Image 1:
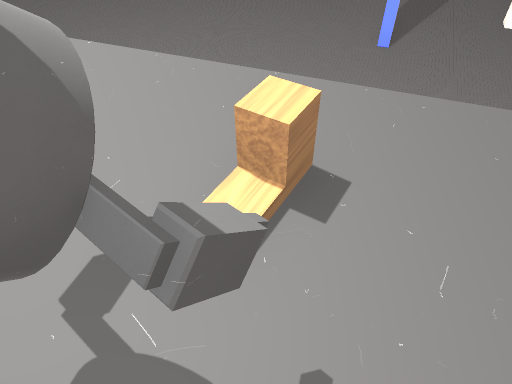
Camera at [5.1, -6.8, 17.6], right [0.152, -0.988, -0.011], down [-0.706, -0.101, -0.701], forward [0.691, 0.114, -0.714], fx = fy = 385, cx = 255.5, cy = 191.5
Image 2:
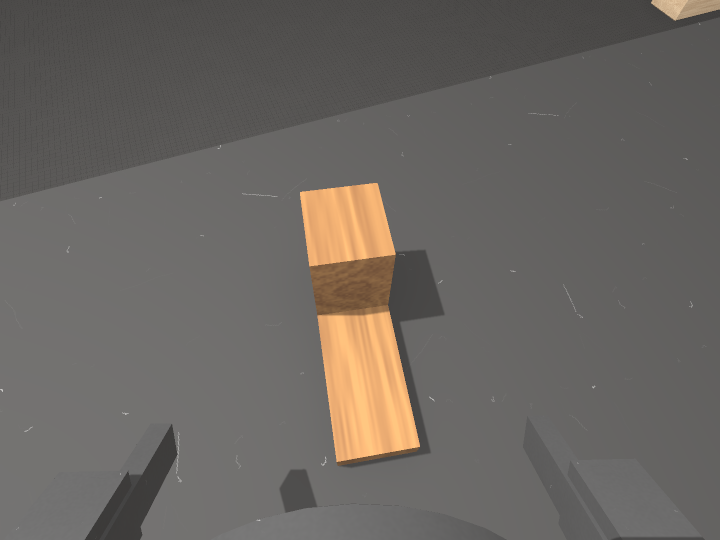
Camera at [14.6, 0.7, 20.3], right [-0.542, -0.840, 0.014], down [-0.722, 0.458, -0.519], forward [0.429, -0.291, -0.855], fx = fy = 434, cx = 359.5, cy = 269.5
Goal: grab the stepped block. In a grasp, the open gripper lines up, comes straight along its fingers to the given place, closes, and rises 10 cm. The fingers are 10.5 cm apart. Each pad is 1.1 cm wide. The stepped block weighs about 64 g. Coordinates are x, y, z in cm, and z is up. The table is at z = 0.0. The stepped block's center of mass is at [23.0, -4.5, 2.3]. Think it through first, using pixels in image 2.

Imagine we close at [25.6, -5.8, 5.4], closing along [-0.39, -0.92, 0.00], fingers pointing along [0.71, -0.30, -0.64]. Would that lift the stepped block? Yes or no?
Open fingertips: [223, 214] and [457, 184]
Their height above the table: 5.4 cm
Way in: clear.
The fingers overlap it by 1.1 cm from their tips.
Width at the pads: 3.4 cm
Once gripped, the pads press on it head-on.
Weight: about 64 g
Center of mass: [351, 290]
The pads can hold that.
Answer: Yes
